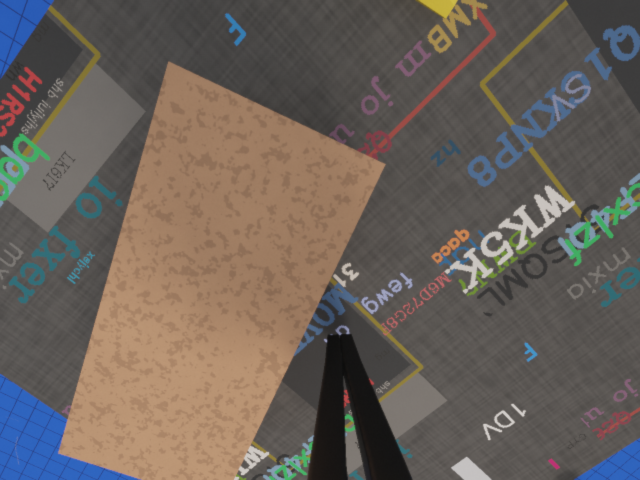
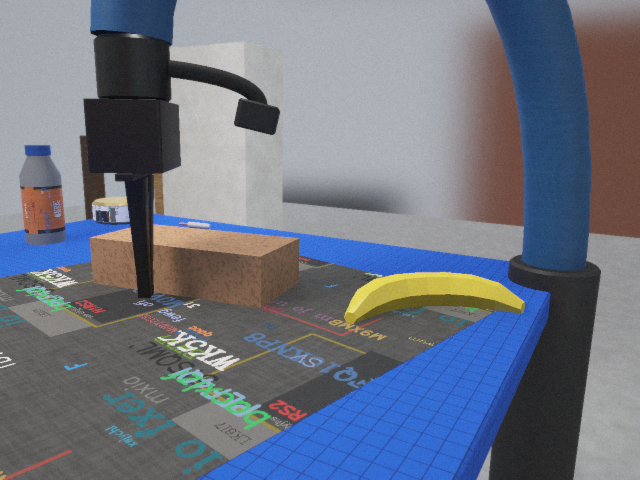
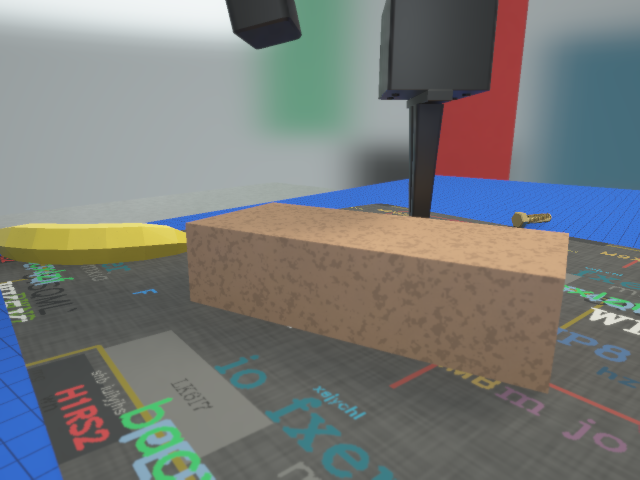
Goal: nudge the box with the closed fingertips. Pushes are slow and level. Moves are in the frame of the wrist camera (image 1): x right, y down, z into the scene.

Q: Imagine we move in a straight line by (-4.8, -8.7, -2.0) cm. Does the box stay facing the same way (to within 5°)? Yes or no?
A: No

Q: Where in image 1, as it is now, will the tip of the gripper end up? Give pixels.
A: (252, 194)

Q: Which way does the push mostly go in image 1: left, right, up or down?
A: up

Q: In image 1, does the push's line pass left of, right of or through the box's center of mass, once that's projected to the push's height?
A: Right of it

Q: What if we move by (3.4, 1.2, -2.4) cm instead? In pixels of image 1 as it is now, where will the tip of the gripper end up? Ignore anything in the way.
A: (408, 383)
